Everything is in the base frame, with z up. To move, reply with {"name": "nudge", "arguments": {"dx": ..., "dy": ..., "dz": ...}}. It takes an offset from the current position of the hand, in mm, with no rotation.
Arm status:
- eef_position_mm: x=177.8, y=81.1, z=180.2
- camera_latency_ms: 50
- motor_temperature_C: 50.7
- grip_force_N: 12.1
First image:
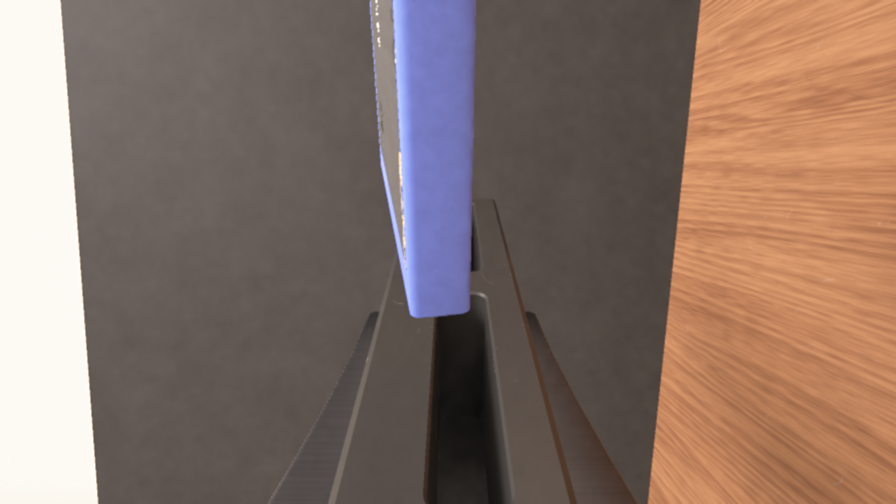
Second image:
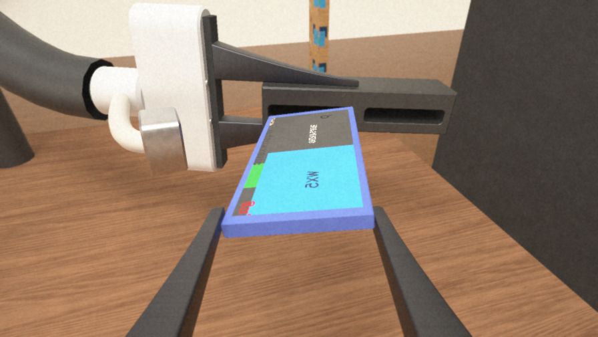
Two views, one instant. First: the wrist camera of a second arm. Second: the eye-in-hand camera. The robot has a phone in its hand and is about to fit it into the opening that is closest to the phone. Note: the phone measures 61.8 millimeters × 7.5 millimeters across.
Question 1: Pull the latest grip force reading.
12.1 N
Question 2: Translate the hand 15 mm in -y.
{"name": "nudge", "arguments": {"dx": 0.0, "dy": -15.0, "dz": 0.0}}
